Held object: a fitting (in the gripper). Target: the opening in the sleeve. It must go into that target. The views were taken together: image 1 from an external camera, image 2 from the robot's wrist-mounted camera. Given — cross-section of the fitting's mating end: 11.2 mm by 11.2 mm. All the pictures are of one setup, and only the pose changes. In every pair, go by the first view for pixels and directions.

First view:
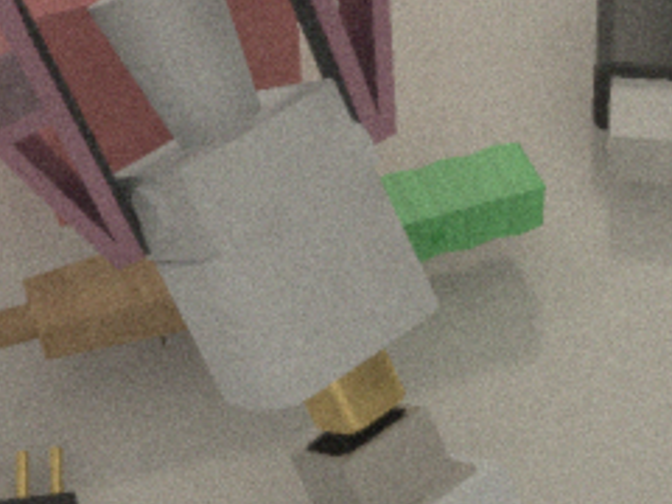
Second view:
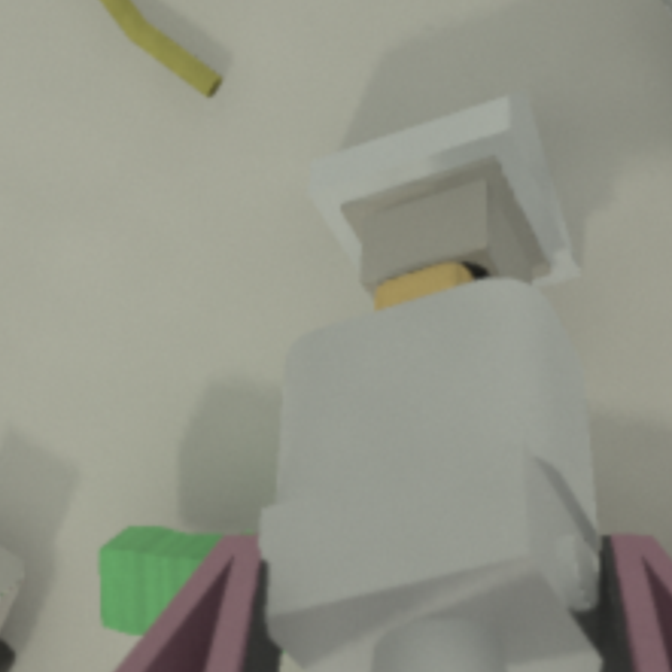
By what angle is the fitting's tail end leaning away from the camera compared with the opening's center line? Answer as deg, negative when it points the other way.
1
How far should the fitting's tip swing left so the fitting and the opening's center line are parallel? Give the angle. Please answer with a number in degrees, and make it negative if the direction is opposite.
0
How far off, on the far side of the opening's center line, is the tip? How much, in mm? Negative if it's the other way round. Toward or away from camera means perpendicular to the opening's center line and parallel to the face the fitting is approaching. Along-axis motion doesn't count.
-5
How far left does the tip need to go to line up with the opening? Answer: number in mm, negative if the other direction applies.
2
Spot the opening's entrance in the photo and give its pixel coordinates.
(356, 429)

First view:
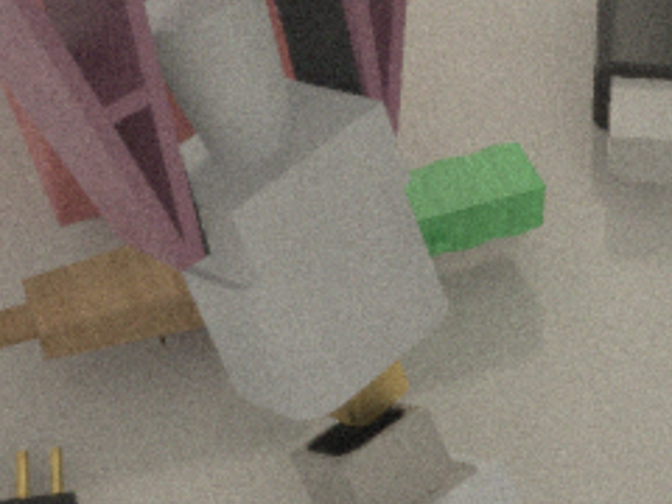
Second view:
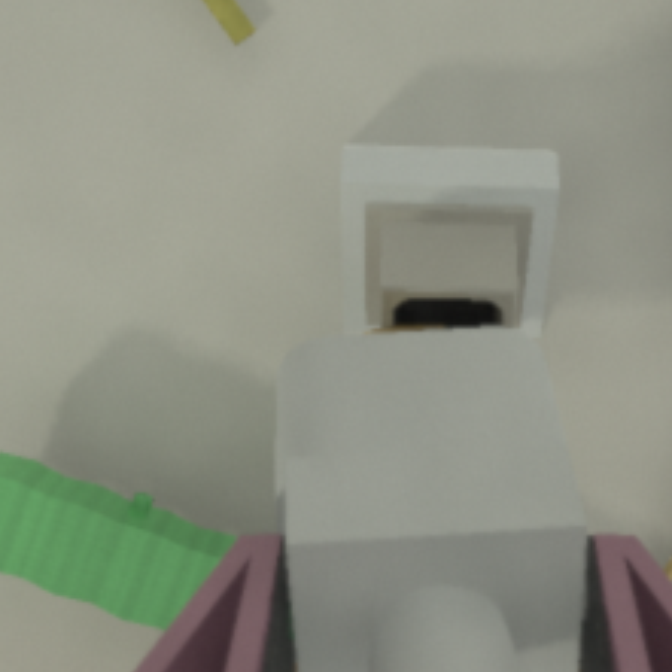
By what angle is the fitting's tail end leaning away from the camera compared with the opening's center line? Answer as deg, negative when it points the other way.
-15
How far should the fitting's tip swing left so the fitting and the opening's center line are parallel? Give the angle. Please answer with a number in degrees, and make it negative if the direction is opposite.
-2
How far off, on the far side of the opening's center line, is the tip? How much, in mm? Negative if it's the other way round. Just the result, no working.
4
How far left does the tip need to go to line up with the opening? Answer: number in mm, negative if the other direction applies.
3
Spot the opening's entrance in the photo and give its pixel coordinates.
(356, 429)

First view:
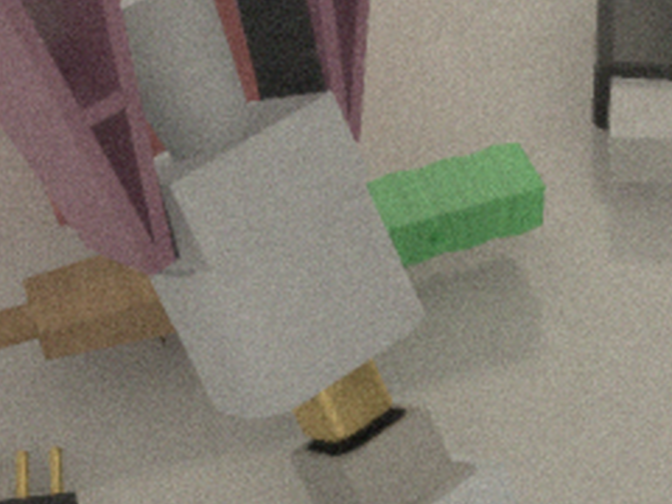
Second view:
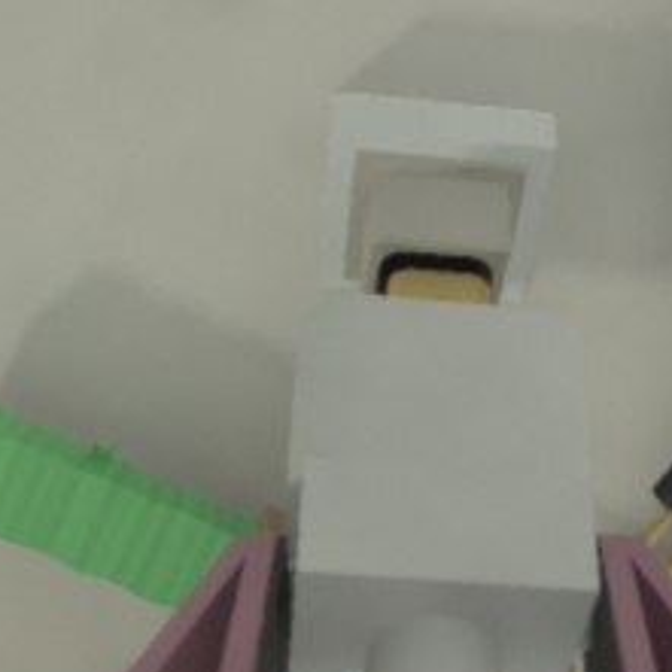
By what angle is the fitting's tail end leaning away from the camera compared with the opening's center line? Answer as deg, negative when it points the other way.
0
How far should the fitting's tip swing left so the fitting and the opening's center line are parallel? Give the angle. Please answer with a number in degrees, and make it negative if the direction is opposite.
0
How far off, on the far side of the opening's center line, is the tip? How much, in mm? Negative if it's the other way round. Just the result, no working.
0
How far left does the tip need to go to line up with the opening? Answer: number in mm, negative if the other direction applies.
0
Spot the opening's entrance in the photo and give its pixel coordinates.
(356, 429)
